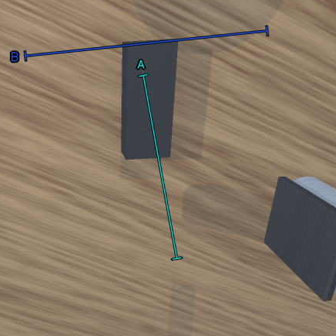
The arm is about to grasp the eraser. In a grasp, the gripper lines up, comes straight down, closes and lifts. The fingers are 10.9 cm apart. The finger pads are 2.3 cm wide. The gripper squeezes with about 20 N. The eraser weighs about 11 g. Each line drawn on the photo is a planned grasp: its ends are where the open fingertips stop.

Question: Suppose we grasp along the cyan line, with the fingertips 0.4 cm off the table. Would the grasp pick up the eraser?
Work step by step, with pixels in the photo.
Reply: Open fingertips: (143, 75) and (176, 258)
Way in: a finger hits the eraser at (127, 79).
Answer: No
